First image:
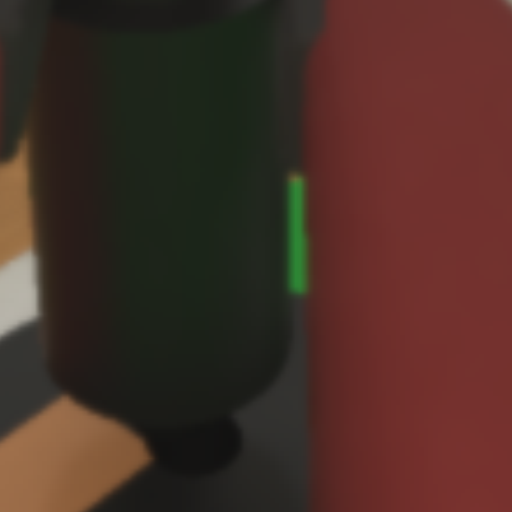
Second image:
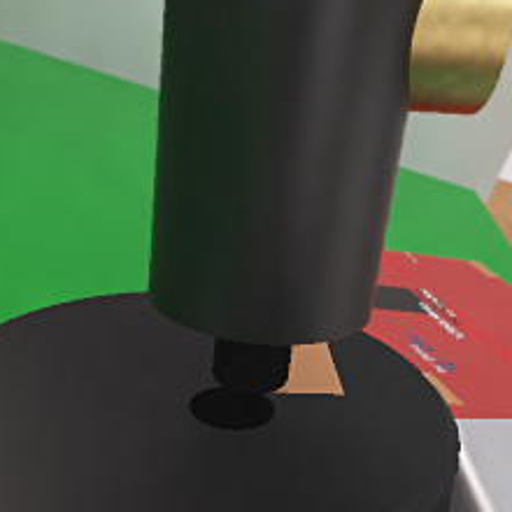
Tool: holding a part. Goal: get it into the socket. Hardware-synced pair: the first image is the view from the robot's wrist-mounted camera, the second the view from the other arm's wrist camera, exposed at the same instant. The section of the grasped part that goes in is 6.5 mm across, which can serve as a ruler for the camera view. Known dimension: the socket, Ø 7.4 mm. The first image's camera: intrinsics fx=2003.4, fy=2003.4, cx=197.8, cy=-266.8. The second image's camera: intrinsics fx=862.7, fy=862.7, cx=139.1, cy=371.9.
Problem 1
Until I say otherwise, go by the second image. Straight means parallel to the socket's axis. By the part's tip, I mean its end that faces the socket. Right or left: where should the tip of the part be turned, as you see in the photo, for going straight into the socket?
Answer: right
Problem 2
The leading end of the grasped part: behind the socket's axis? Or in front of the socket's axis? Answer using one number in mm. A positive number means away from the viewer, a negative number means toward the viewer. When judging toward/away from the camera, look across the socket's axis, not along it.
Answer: 1.2
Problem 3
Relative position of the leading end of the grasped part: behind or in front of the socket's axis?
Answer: behind
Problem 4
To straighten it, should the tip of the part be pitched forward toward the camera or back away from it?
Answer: The tip should be pitched back away from the camera.
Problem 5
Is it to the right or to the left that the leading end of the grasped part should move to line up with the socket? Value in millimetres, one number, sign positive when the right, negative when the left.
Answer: -1.3
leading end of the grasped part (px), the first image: [170, 411]
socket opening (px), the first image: [193, 438]
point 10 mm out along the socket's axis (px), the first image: [196, 334]
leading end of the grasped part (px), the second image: [249, 376]
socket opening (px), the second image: [232, 407]
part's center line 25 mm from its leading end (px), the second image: [285, 71]
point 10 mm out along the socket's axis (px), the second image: [239, 300]
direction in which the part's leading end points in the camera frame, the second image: [-0.05, 0.89, 0.44]
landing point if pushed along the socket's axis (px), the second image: [247, 401]
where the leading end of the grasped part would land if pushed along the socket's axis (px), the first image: [169, 436]
